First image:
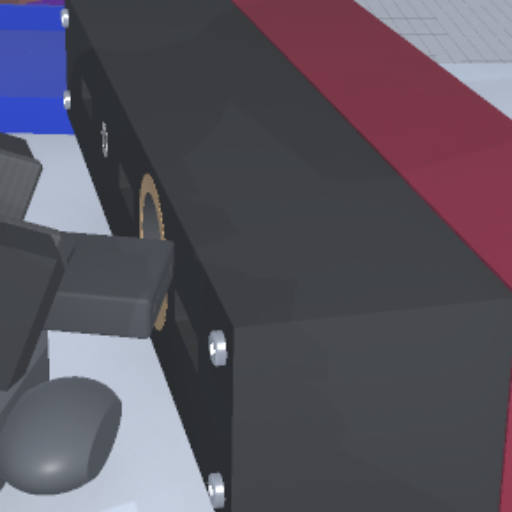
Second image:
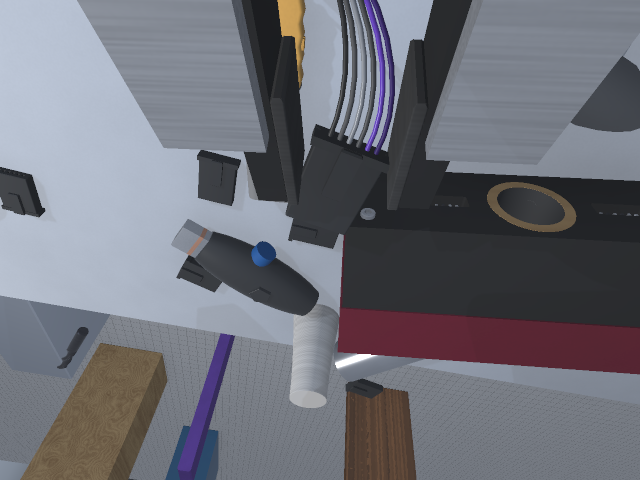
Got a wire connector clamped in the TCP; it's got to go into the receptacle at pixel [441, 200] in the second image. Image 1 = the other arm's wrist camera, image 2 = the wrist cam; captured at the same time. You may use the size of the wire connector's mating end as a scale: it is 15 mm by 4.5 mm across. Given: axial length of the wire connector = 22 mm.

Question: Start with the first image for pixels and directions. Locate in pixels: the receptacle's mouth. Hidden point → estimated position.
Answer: (185, 329)

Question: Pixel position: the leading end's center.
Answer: (162, 288)

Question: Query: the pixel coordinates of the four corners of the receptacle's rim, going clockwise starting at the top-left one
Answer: (174, 287), (198, 339), (197, 374), (174, 320)

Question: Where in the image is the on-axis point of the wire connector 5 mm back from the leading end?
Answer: (115, 283)

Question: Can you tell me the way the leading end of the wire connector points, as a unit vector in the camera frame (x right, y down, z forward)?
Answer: [0.99, 0.08, -0.07]

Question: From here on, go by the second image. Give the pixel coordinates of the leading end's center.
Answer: (316, 220)

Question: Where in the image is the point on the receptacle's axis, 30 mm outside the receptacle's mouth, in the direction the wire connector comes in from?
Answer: (468, 101)

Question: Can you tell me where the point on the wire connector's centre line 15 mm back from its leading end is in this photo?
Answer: (340, 171)

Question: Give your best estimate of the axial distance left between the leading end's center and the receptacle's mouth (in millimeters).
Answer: 9.8

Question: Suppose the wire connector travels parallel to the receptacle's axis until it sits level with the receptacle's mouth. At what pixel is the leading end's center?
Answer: (316, 249)

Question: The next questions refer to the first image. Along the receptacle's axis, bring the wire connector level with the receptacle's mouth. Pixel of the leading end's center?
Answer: (252, 279)

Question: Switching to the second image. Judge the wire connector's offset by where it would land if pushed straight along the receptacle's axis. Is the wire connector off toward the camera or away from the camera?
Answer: toward the camera

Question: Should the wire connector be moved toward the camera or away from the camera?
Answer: away from the camera

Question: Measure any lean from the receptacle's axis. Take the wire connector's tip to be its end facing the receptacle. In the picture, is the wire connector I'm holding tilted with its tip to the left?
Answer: Yes

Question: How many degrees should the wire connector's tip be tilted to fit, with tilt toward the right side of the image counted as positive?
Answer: 20°

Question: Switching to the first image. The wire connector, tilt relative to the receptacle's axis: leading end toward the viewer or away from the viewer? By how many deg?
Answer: 17° toward
